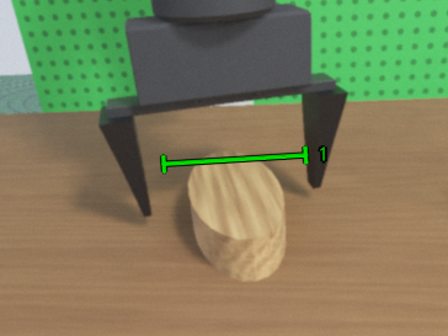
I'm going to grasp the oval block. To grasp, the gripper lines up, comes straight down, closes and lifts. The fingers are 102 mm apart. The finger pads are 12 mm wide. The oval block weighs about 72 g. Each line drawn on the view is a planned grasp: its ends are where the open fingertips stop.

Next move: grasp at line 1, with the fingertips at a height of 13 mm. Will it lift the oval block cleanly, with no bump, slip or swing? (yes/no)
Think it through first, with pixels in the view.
Open fingertips: (163, 164) and (305, 155)
Way in: clear.
Between the pads: nothing. They close 6 mm to the side of it.
Answer: no
